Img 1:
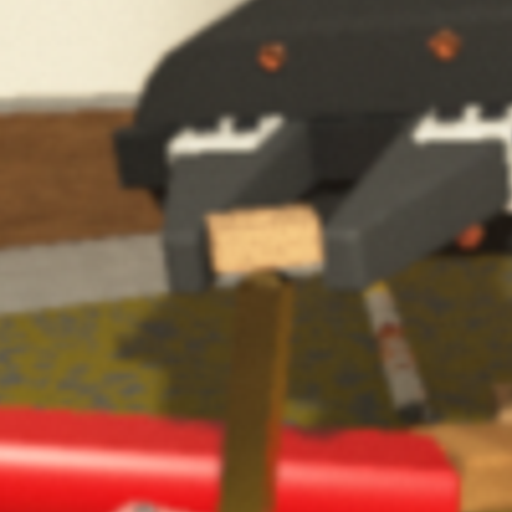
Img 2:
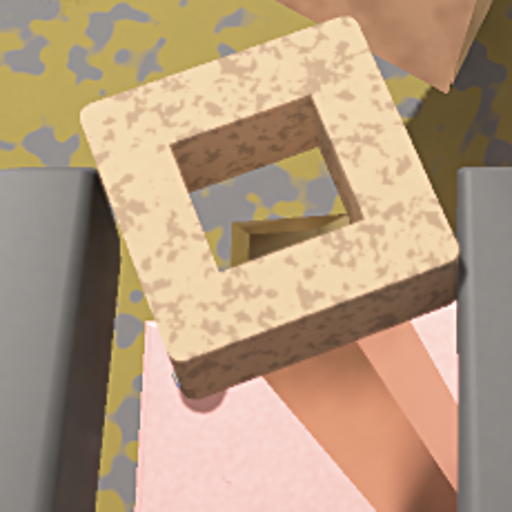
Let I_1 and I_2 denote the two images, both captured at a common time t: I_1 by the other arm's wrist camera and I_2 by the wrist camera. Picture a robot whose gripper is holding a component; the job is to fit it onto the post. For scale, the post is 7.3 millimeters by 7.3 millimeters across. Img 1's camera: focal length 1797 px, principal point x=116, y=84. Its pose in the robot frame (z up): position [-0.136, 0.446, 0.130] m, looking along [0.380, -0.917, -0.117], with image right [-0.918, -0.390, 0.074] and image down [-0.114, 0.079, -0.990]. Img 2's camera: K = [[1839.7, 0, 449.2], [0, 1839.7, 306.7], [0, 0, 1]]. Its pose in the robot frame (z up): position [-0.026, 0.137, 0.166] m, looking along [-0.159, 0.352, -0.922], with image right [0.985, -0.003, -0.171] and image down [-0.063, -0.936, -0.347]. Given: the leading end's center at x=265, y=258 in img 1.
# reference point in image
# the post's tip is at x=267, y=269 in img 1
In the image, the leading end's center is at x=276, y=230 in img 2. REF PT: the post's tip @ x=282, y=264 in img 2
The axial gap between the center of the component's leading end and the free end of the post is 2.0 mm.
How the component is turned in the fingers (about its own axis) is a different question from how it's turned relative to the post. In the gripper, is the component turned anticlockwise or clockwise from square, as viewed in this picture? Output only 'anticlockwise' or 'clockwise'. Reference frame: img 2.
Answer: anticlockwise
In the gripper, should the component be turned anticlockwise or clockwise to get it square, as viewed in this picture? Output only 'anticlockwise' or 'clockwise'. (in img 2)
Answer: clockwise
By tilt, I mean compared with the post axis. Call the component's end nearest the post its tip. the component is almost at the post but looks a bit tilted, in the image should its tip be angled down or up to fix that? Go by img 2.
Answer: its tip should be angled up.
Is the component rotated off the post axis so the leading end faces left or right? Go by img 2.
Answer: left
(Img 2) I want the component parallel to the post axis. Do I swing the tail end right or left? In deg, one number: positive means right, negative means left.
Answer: -10
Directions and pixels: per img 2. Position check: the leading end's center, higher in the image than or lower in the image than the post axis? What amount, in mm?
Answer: 1.3 mm higher
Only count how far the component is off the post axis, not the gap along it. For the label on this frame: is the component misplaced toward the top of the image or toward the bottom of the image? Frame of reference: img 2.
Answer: Top
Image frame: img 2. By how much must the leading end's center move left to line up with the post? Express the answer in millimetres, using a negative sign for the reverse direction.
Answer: 0.1
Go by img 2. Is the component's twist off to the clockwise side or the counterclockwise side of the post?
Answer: counterclockwise
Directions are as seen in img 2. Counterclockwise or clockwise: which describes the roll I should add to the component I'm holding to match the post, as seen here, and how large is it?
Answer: Clockwise, 22°.
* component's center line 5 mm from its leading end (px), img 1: x=262, y=227
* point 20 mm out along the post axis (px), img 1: x=278, y=145
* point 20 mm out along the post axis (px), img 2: x=176, y=112
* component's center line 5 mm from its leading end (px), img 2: x=268, y=192
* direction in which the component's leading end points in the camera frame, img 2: [0.00, 0.39, 0.92]
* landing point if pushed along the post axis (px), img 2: x=284, y=243
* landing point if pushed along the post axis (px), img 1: x=264, y=270
